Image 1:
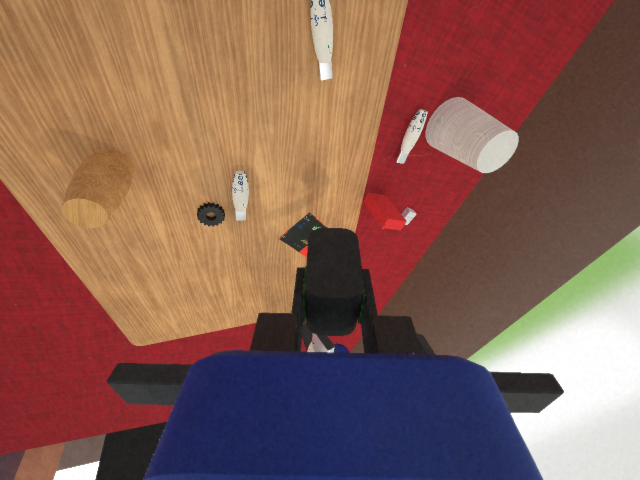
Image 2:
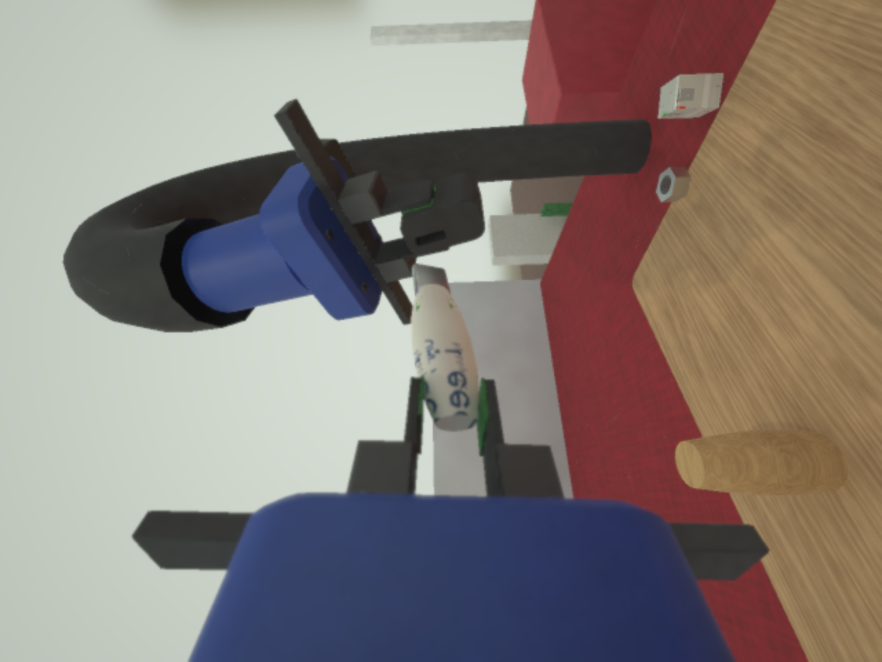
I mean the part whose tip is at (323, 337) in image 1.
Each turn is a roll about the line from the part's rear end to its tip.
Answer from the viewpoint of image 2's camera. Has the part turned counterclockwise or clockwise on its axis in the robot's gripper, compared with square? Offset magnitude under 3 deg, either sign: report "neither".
clockwise
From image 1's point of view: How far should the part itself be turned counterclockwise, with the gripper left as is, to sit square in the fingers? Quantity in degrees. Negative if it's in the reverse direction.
-16
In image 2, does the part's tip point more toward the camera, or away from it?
away
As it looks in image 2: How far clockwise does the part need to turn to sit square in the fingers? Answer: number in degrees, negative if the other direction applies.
-16
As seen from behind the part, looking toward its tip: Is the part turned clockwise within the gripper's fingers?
yes
